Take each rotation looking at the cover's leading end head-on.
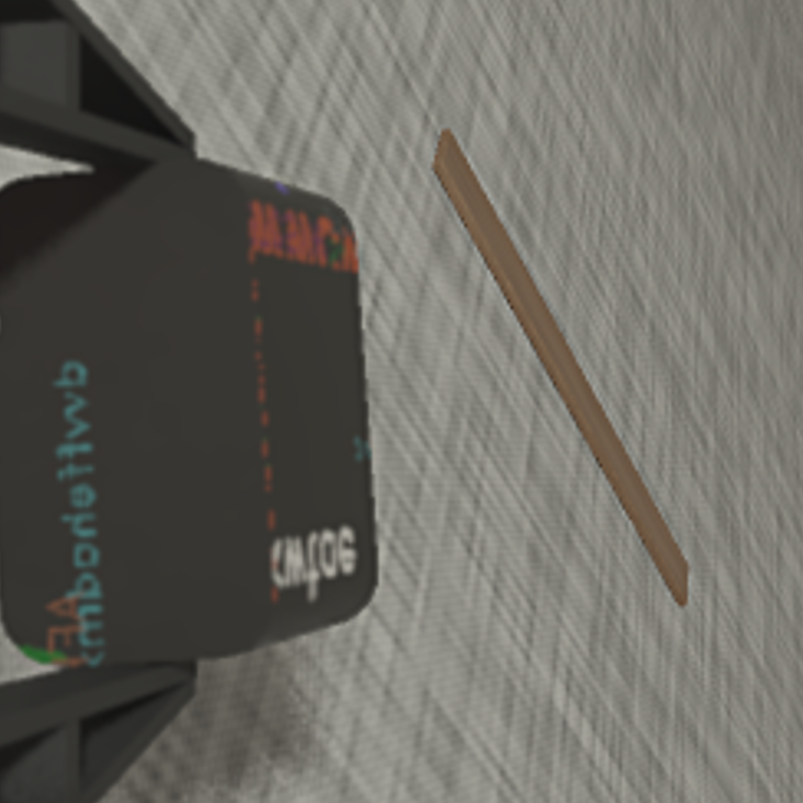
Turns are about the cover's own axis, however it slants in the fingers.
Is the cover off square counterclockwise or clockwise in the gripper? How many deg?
clockwise, 4°
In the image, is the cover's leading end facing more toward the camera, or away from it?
away
